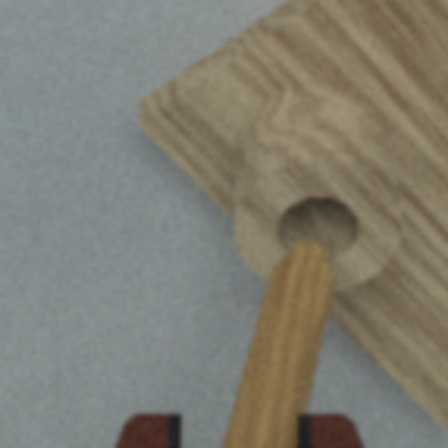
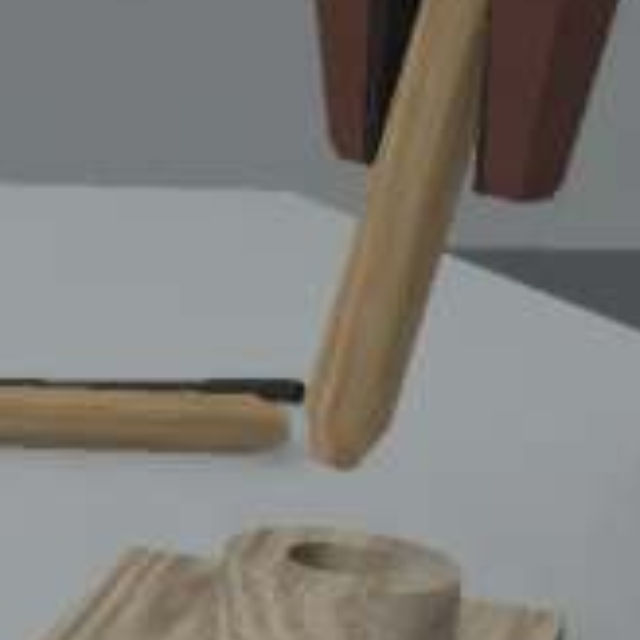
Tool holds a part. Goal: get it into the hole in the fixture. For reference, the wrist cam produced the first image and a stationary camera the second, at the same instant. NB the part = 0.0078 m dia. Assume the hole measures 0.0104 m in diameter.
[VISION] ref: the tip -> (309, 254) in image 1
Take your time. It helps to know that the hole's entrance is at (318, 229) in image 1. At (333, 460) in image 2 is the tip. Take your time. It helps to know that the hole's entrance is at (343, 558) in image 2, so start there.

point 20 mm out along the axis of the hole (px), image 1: (325, 336)
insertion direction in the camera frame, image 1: [0.00, -0.59, 0.81]
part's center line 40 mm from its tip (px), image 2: (459, 36)
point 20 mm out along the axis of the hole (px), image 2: (362, 339)
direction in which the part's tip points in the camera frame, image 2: [-0.25, 0.95, 0.18]
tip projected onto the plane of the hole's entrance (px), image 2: (324, 567)
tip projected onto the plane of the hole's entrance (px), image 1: (306, 205)
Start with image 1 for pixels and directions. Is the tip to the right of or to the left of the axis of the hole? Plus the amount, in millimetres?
left, 1.3 mm
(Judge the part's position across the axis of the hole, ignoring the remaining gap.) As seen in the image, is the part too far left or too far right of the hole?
Too far left
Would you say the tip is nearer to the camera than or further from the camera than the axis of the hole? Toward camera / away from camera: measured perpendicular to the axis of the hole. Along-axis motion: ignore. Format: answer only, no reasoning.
nearer
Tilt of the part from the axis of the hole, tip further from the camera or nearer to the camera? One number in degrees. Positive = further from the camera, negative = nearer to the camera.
-2.8
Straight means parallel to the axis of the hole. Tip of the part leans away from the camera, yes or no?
No
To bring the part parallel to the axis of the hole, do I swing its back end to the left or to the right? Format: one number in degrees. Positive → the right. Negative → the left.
12.1
